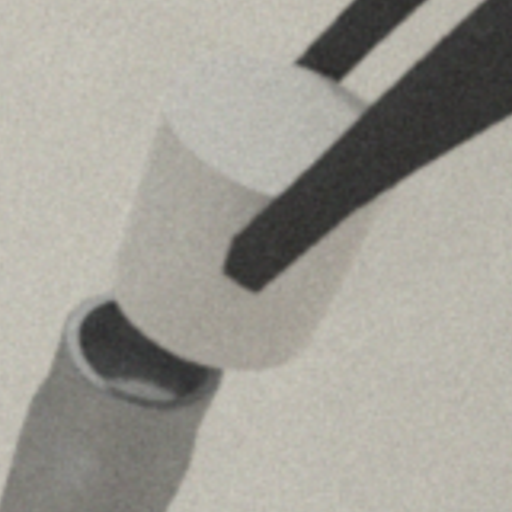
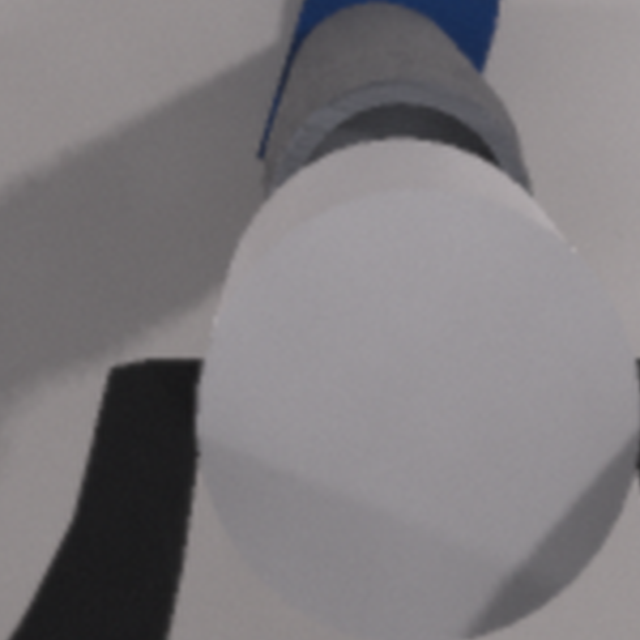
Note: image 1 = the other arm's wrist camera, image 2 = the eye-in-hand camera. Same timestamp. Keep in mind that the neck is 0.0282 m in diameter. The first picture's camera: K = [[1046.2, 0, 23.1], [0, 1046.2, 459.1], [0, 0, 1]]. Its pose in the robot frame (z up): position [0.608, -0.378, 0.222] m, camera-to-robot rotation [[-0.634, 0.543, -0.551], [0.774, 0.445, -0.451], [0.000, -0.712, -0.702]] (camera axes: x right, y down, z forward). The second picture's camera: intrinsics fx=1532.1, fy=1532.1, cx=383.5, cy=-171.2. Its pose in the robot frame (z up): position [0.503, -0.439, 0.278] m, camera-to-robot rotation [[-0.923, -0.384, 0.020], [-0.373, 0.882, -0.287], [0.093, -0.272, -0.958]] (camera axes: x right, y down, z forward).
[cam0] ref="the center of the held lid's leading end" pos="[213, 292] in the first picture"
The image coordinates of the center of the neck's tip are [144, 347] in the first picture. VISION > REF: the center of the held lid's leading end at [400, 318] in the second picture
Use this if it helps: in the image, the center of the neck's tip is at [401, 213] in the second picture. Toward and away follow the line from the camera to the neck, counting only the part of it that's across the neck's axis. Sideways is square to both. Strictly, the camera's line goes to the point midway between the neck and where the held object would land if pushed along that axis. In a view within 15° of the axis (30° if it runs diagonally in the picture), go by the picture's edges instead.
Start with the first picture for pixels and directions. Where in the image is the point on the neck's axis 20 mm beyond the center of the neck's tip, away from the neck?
[181, 257]

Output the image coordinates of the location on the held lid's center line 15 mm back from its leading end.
[247, 215]

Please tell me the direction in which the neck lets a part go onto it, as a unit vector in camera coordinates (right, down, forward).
[-0.19, 0.61, 0.77]

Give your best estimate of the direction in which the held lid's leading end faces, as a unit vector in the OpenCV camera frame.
[-0.18, 0.62, 0.76]

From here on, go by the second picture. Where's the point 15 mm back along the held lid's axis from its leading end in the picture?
[409, 361]

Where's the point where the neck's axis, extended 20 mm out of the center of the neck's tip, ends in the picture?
[410, 255]

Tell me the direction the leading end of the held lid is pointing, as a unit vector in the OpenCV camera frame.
[-0.04, 0.07, 1.00]

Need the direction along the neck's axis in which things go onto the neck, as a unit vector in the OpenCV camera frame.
[-0.03, 0.06, 1.00]

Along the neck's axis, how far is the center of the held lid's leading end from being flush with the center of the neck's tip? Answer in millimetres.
16.4 mm

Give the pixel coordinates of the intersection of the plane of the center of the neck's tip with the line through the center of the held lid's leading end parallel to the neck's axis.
[394, 277]

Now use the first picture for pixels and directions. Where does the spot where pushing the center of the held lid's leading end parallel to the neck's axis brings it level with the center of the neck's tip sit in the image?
[181, 364]

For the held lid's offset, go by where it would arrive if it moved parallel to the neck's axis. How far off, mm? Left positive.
-6.7 mm

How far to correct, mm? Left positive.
6.7 mm

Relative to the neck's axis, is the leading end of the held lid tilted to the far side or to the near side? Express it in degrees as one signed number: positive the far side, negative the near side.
-1

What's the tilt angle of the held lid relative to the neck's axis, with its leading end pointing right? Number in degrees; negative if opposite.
1

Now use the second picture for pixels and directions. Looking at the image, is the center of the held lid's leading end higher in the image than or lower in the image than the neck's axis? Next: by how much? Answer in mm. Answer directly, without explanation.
Lower, 6.7 mm

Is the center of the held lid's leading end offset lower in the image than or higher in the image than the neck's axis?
Lower

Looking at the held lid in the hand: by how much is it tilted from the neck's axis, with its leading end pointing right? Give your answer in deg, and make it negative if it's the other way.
-1

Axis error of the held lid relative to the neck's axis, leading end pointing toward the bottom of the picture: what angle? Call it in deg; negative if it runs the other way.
1
